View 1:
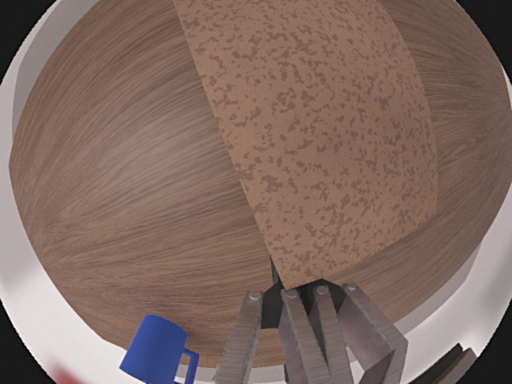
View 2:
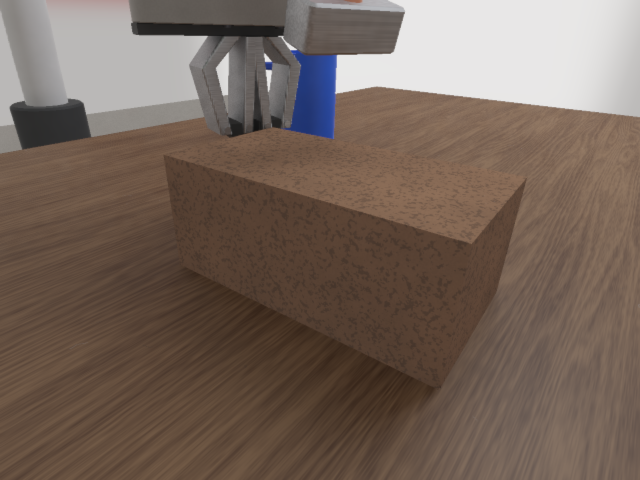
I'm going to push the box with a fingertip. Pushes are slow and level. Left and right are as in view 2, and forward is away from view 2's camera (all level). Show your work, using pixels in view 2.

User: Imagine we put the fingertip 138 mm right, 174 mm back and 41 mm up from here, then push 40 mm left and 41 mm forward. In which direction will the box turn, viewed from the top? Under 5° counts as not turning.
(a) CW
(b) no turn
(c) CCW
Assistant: Center of mass: [334, 225]
Path: [582, 296] to [436, 238]
Looking along the push, its line passes 1 mm left of the center of mass.
That leaves almost no lever to turn it.
Answer: b
